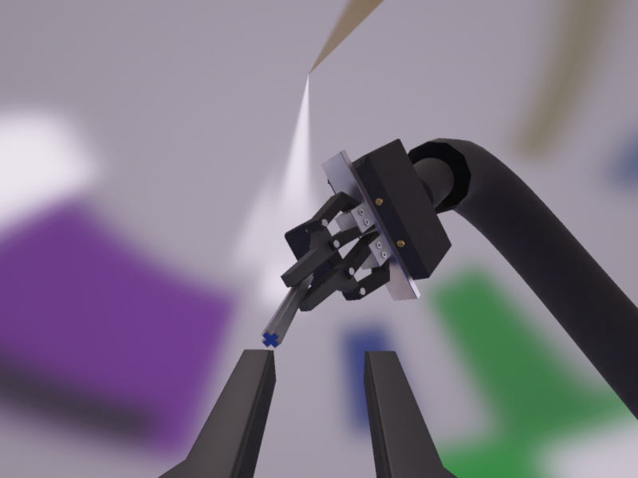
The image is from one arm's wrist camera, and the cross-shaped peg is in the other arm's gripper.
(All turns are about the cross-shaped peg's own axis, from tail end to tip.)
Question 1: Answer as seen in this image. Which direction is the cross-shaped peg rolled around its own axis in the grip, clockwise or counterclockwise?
counterclockwise
